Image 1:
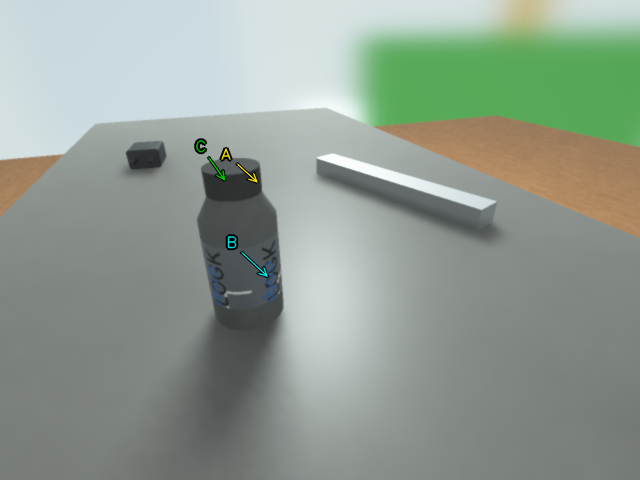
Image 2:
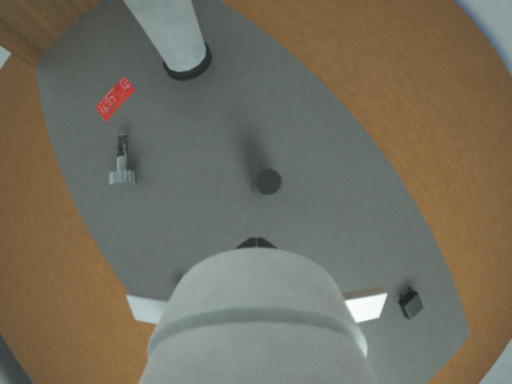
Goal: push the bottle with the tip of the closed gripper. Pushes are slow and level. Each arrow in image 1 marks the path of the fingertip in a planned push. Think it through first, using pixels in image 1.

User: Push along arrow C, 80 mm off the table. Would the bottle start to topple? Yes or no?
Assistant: Center of mass: (242, 251)
Path: (208, 157) to (224, 179)
The push is 80 mm up, and the edge of the base is 20 mm past the center of mass.
Tipping takes table friction over about 0.2, and most tables have more.
Answer: Yes
